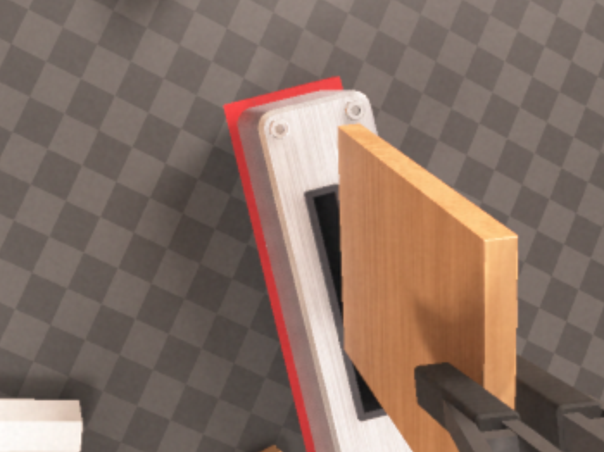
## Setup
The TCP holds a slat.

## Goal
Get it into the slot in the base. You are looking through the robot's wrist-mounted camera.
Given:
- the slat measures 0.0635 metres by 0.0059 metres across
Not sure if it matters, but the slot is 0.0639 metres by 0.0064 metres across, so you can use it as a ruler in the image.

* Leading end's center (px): (351, 239)
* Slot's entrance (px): (349, 303)
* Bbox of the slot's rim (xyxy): [313, 192, 386, 413]
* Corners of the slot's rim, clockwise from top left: (313, 197), (334, 192), (386, 408), (364, 413)
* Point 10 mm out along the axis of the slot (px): (361, 312)
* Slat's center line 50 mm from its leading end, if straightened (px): (429, 282)
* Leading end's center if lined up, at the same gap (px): (371, 320)
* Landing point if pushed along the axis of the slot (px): (331, 228)
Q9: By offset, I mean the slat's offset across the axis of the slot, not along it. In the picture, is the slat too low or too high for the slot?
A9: It's too high in the picture.
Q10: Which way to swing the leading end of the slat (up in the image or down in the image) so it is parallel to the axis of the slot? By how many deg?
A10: Down, 12.3°
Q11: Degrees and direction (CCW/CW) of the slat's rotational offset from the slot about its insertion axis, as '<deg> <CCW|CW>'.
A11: 7.6 CW
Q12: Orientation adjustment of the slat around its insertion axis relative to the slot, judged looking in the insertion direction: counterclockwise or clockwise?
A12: counterclockwise
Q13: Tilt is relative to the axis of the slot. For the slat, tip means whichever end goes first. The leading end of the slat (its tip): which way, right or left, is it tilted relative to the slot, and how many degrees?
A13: Left, 1.9°
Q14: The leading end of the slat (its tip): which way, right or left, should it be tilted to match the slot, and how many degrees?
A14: Right, 1.9°
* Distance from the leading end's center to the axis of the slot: 22.1 mm
